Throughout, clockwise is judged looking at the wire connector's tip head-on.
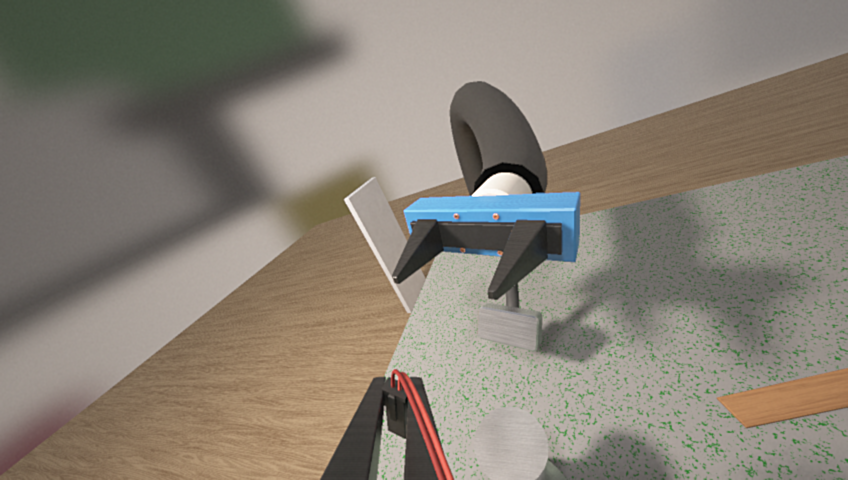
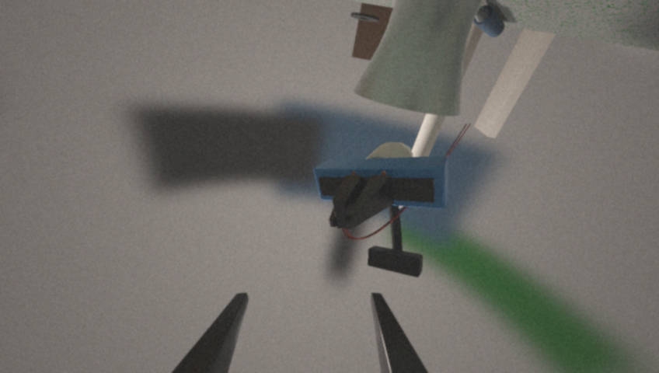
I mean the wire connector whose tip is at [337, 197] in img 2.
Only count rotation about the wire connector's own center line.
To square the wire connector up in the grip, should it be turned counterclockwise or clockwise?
clockwise
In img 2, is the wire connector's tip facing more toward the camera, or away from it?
toward
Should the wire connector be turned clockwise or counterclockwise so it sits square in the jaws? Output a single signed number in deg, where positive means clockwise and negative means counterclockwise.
24
